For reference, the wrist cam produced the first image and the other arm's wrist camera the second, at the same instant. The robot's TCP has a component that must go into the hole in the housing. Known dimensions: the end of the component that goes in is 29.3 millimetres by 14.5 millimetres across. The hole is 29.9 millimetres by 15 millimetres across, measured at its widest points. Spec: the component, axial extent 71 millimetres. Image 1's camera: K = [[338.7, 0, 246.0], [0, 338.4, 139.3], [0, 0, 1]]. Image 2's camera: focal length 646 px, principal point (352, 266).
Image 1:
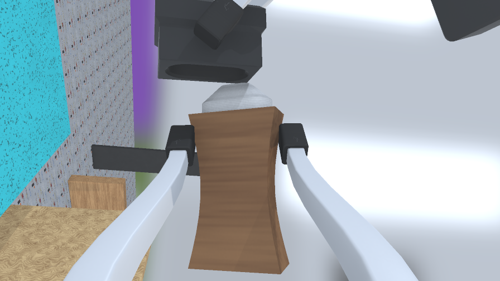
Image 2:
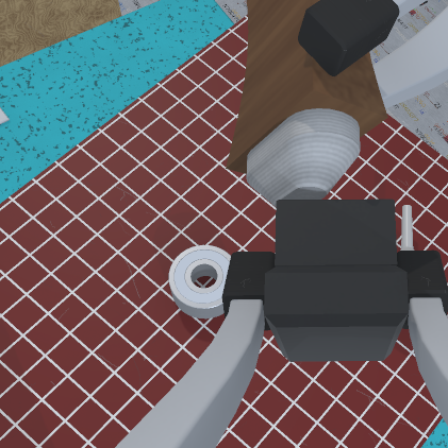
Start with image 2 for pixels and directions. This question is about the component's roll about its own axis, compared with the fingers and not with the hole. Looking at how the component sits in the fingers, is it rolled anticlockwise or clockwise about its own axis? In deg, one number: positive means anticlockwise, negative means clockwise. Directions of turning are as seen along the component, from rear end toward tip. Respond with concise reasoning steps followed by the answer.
Across its tip, its midline runs from (285, 196) to (314, 203)
Square in the fingers, that would run from (283, 198) to (316, 201)
So it's rolled about 19° anticlockwise
Answer: 19
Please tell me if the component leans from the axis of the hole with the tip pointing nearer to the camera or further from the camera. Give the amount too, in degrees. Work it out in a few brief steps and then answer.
Tip at (300, 199)
30 mm back along its center line: (301, 66)
If it were straight, that would be at (301, 66)
The difference has a component of 0.0 px nearer to the camera
At about 2.9 px/mm, that's 0.0 / 2.9 = 0.0 mm
Its rear end leans asin(0.0 / 30) = 0° that way
Answer: 0°
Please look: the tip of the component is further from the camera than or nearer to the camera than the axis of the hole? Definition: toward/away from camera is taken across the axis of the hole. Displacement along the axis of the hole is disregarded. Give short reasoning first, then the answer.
Image 2: tip at (300, 199), hole at (335, 233)
Image 1: tip at (236, 85), hole at (207, 73)
Let g be the gap along the axis, d the offset away from image 2's camera, and s the offset to the right in image 2
s ≈ -7.1 mm
In image 2 it looks 6.6 mm out along the axis: 0.94 g - 0.35 d - 0.01 s = 6.6
In image 1 it looks 11.6 mm across the axis (right is positive): -0.99 d + 0.14 s = 11.6
Solving: g = 2.2 mm, d = -12.7 mm
Answer: Nearer
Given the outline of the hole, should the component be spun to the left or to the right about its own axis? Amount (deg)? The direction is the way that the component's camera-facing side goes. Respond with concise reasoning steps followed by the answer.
Across its tip, its midline runs from (285, 196) to (314, 203)
Matched to the hole, that would run from (283, 200) to (317, 199)
So it's rolled about 34° to the right
Answer: 34° left
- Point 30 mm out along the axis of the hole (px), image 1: (208, 151)
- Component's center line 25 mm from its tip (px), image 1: (237, 146)
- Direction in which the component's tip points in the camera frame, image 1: [-0.02, -0.99, 0.13]
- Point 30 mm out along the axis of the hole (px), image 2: (334, 109)
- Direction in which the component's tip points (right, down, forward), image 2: [0.02, 0.95, -0.31]
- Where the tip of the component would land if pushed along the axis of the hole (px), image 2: (300, 210)
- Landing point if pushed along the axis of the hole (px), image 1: (236, 80)
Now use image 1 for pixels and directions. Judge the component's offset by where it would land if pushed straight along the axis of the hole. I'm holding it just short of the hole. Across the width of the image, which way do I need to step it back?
To the left.
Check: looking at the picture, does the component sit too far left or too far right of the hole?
Too far right
